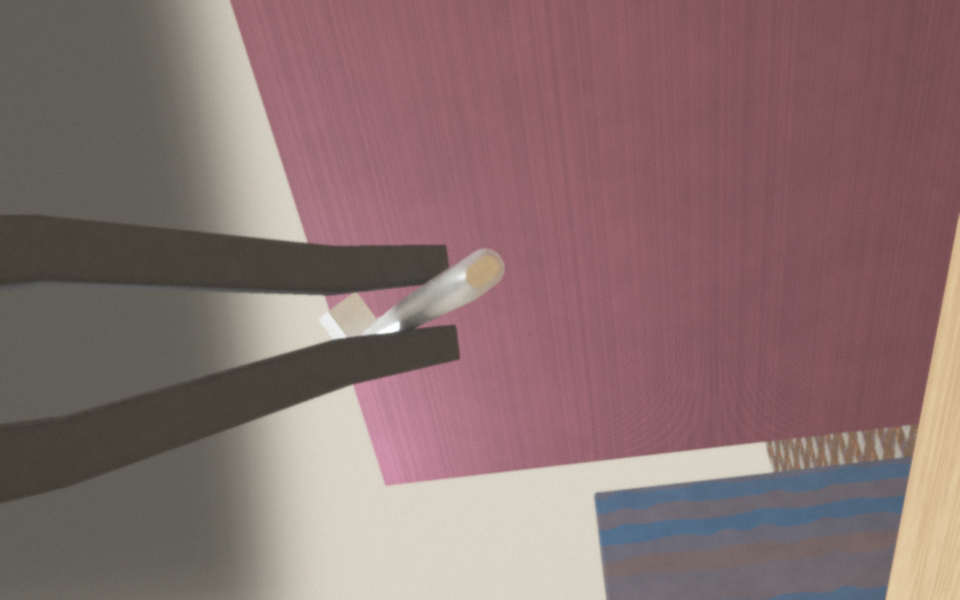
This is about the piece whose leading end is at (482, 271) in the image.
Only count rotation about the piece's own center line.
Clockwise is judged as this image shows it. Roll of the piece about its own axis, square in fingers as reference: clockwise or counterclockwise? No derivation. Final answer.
Counterclockwise

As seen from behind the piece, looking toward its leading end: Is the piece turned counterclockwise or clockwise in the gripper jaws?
Clockwise

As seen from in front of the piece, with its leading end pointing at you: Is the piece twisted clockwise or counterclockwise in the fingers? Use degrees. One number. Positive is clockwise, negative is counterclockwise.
-30

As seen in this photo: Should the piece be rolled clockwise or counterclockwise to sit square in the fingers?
Clockwise
